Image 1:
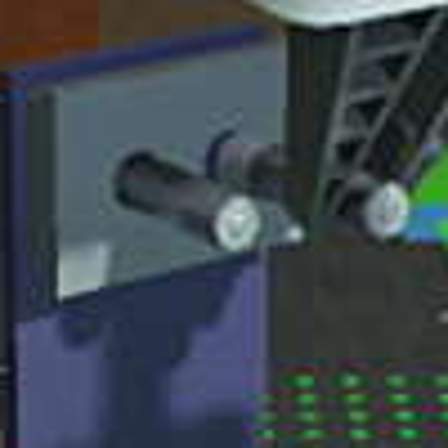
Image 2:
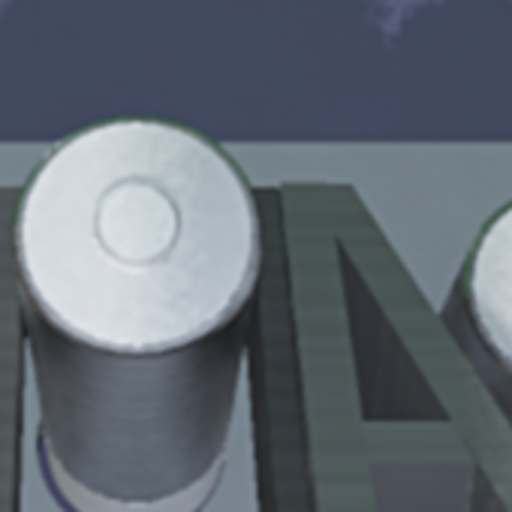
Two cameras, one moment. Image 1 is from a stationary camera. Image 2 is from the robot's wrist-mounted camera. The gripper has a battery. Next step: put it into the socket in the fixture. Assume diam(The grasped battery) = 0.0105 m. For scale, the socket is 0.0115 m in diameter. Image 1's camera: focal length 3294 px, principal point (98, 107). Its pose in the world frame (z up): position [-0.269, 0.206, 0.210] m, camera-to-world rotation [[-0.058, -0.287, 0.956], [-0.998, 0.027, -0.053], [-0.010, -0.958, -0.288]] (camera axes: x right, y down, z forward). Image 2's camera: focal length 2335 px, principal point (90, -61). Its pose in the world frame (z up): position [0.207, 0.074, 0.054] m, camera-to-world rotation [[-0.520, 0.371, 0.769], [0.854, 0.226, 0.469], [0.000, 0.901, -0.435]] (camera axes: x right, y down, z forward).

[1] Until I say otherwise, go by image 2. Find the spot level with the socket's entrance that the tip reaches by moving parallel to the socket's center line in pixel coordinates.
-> (135, 455)

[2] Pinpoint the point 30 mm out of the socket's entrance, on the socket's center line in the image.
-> (140, 295)

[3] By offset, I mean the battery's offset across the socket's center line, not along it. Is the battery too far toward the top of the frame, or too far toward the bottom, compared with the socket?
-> Too far toward the bottom

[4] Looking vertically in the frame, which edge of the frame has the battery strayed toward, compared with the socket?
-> The bottom edge

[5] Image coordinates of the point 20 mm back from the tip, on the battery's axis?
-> (136, 364)

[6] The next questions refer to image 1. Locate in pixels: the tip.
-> (236, 161)

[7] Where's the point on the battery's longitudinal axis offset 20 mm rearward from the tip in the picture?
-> (303, 182)

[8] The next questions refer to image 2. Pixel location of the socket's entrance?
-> (131, 443)

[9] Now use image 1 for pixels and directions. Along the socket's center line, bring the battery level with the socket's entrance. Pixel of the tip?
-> (226, 157)

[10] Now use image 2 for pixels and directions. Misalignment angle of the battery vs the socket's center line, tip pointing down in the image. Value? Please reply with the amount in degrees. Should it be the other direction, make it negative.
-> -2

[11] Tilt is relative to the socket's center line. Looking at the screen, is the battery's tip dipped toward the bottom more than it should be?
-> No

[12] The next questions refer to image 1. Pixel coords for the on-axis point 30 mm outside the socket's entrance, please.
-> (325, 200)

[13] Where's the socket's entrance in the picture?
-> (227, 160)

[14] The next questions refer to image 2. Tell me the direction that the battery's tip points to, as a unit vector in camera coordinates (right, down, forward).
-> [0.02, 0.40, 0.92]

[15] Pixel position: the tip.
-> (136, 442)

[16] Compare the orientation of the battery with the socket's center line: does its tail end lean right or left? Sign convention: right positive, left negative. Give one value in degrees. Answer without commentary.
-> -1

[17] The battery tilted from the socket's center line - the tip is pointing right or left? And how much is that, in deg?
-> 1° right
